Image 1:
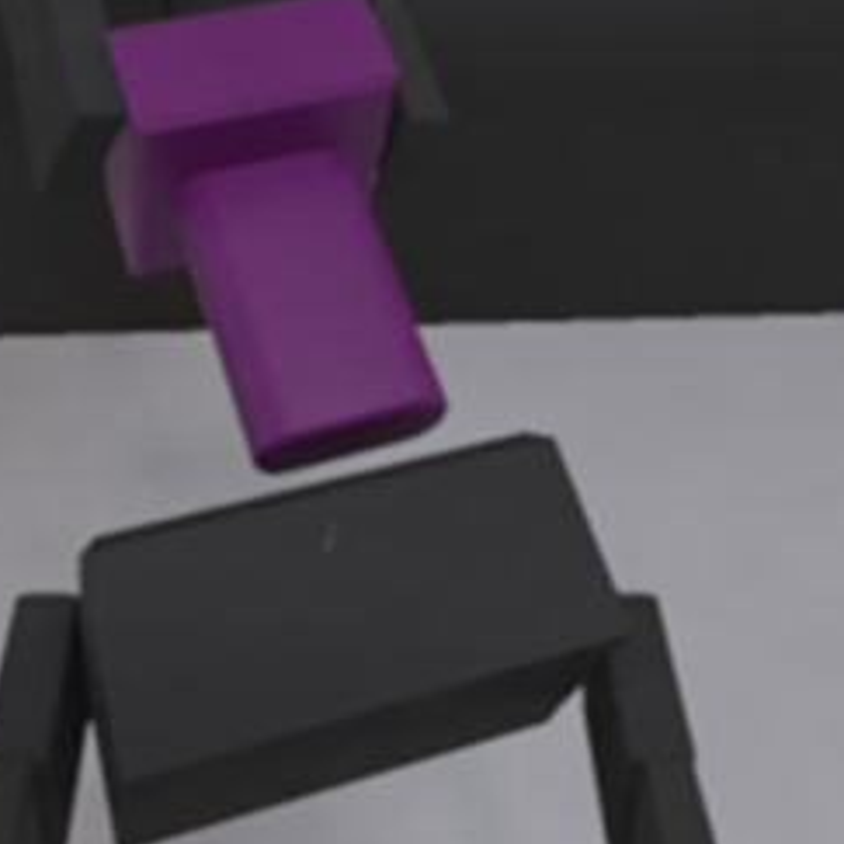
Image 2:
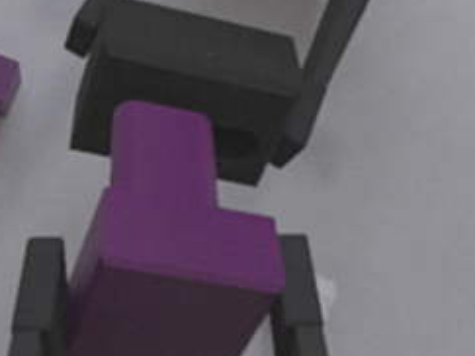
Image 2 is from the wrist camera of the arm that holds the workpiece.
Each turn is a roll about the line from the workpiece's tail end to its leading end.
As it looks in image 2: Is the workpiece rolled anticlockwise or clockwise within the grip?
Clockwise
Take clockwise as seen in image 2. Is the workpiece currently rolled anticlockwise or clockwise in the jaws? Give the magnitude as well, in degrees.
Clockwise, 17 degrees
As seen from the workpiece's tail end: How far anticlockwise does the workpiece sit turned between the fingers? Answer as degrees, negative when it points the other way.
-17
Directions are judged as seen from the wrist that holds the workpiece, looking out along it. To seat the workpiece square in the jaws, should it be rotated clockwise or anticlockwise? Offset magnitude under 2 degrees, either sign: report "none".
Anticlockwise
